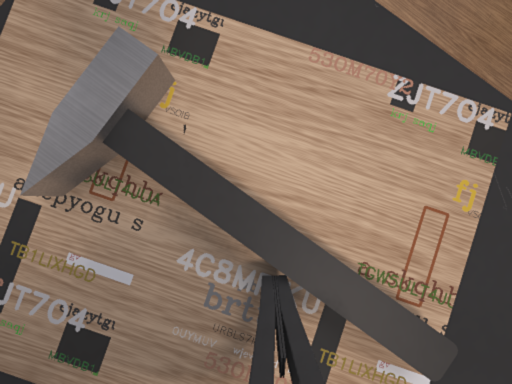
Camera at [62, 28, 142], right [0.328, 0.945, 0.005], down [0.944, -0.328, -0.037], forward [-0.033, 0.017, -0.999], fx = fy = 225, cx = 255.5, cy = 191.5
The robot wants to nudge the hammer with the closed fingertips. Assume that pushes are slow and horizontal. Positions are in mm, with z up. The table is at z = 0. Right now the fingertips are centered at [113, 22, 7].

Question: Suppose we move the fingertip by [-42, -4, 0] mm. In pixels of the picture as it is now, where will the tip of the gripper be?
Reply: [244, 220]

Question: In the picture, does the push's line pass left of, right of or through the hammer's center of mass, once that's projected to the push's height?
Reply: Right of it

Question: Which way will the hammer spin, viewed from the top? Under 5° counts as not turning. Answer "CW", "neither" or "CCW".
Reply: CCW
